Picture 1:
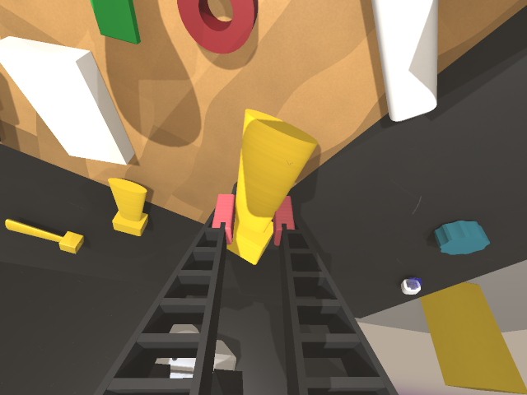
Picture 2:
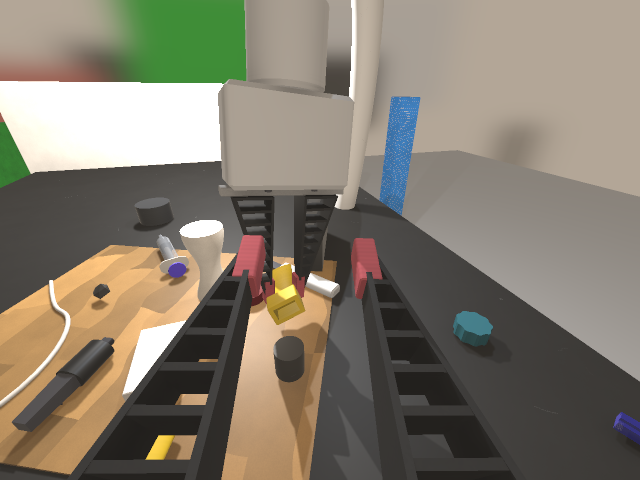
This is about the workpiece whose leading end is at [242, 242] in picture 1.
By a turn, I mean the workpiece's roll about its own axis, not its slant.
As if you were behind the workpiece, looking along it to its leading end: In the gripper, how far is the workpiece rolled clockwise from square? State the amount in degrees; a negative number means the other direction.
27

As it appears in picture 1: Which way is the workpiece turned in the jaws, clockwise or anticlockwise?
Clockwise
